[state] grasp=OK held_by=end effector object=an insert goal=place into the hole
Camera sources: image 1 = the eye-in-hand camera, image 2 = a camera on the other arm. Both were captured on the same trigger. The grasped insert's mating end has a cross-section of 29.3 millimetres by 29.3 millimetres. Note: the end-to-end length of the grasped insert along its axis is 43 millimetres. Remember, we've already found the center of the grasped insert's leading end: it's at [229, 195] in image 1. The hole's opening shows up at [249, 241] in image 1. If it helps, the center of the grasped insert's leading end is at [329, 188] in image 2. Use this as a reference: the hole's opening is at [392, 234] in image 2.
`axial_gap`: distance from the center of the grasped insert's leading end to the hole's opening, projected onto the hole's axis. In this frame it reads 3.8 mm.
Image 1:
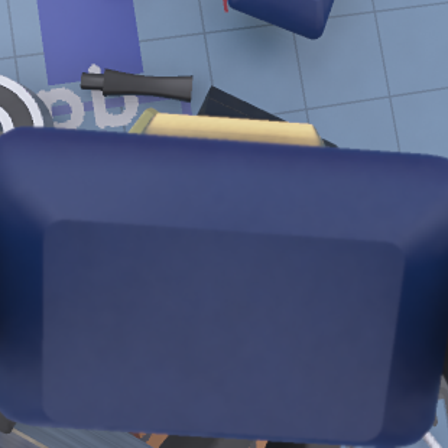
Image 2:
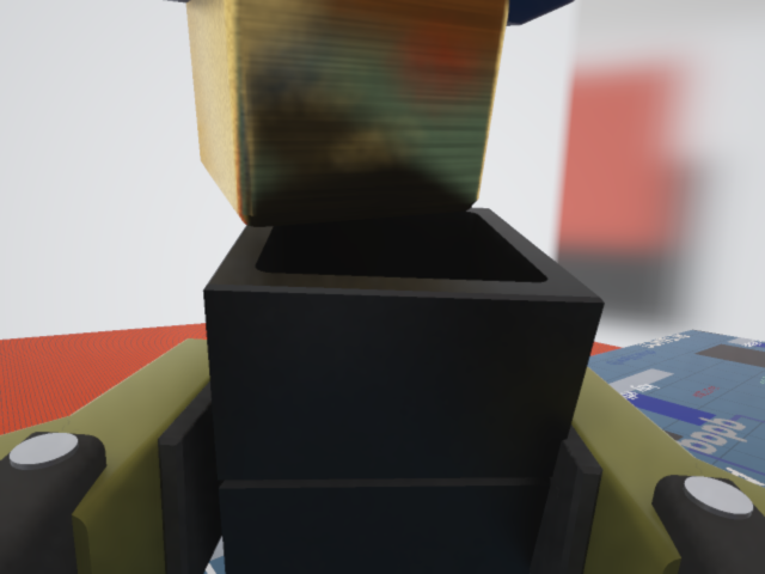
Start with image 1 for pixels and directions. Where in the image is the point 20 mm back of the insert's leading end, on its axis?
[225, 243]
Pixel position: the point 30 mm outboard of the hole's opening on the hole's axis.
[257, 326]
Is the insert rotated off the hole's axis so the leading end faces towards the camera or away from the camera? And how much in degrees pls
towards, 2°
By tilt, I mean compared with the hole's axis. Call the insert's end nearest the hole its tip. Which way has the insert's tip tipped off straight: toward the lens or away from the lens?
Toward the lens, by 2°.
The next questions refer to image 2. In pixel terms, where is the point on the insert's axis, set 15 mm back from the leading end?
[331, 65]
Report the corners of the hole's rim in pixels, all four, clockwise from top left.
[284, 201], [475, 211], [554, 283], [251, 272]
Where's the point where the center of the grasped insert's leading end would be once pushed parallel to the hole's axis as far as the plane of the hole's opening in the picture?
[328, 215]
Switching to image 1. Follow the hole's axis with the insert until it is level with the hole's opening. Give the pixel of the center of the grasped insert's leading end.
[229, 188]
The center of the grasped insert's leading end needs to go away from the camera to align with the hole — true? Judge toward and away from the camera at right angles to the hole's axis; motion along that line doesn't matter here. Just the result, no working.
yes
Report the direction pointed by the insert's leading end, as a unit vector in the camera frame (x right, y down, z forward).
[0.00, -0.19, 0.98]
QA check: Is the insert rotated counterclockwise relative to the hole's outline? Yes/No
Yes
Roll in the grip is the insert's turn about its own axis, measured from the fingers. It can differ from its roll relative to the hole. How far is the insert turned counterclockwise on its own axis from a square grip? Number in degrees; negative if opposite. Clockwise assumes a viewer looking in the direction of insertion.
0
